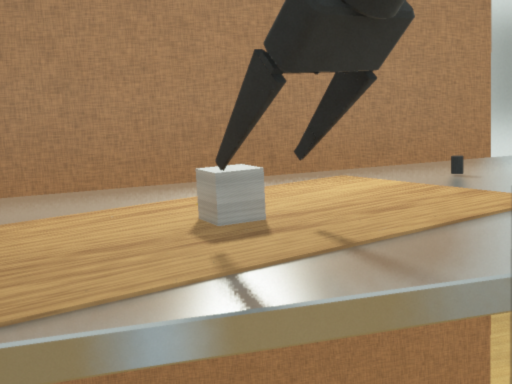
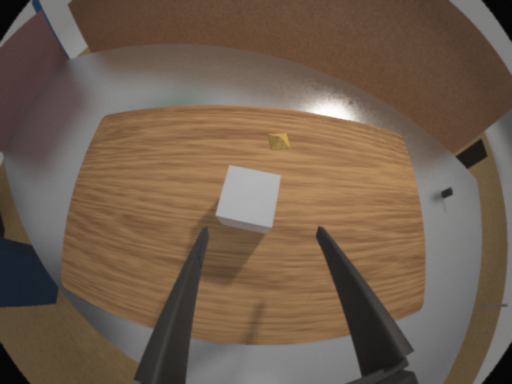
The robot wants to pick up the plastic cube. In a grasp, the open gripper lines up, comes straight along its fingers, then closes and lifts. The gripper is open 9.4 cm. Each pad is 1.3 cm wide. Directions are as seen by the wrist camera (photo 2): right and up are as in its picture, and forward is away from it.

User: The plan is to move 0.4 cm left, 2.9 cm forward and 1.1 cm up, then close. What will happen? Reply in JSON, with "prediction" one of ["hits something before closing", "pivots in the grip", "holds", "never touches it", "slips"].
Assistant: {"prediction": "holds"}

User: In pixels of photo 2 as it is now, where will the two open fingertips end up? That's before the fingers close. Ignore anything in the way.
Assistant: [211, 215] and [304, 215]

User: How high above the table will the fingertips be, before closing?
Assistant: 3.6 cm

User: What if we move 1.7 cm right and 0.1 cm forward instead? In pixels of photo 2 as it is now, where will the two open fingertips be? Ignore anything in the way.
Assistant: [227, 232] and [333, 230]

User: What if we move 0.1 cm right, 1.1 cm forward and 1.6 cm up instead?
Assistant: [211, 211] and [314, 211]

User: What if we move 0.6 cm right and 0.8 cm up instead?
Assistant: [215, 223] and [323, 222]

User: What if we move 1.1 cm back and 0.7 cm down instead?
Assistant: [205, 243] and [320, 241]
